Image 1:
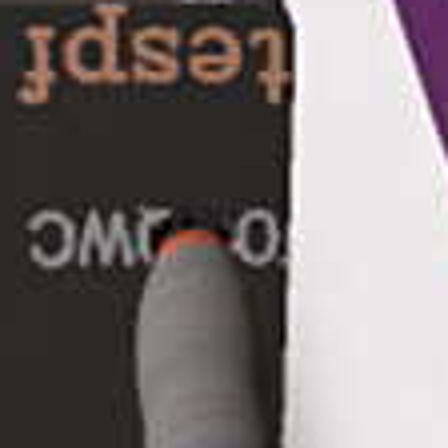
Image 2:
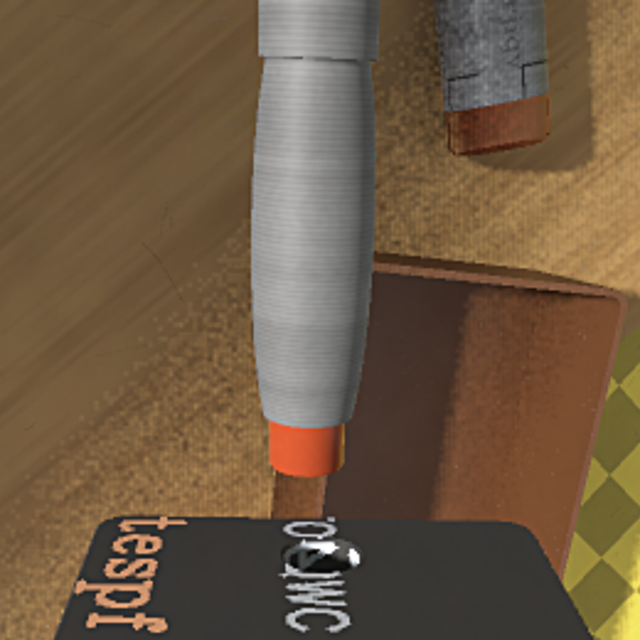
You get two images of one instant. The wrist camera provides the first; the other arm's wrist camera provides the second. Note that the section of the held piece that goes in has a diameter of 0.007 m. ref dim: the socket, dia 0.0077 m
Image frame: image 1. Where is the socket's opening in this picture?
x=193, y=247
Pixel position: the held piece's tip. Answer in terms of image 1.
x=195, y=266
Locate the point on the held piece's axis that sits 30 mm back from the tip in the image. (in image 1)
x=211, y=419
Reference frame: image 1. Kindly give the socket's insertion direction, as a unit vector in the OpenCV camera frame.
[-0.07, -0.42, 0.91]
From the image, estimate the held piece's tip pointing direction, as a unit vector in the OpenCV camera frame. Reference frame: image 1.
[-0.07, -0.42, 0.91]
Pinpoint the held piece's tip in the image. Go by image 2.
x=306, y=464
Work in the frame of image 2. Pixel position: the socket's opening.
x=321, y=554
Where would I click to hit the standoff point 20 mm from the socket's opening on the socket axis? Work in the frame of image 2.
x=329, y=354
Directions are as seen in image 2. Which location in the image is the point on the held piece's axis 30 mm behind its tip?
x=316, y=109
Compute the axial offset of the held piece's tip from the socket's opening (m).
0.0096 m
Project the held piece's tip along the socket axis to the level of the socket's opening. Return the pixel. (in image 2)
x=303, y=555
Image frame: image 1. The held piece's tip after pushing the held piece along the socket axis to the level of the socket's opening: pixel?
x=191, y=229
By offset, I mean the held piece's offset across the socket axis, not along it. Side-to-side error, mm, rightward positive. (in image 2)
-1.8 mm
